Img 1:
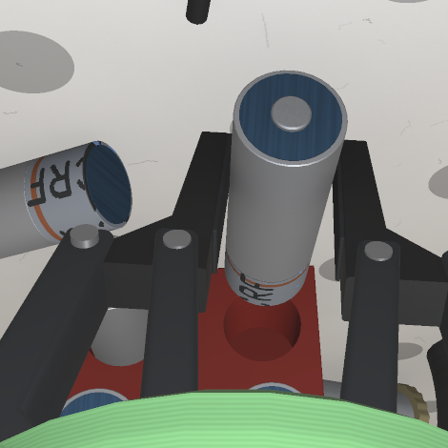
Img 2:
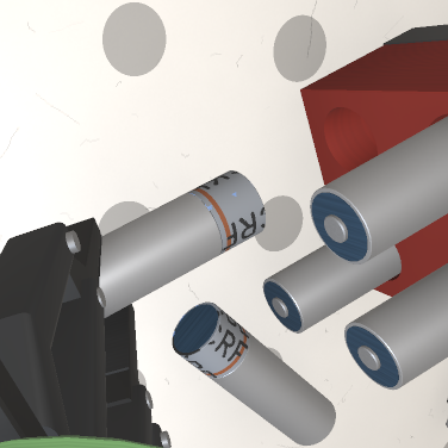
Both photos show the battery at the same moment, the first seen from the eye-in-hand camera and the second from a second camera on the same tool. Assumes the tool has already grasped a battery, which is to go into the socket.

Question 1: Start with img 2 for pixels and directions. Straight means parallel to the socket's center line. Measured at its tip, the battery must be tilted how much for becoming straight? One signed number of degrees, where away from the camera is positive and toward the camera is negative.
-3°

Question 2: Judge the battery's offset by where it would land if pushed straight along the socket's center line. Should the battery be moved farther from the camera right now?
Yes

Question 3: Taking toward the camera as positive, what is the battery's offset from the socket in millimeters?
0.9 mm
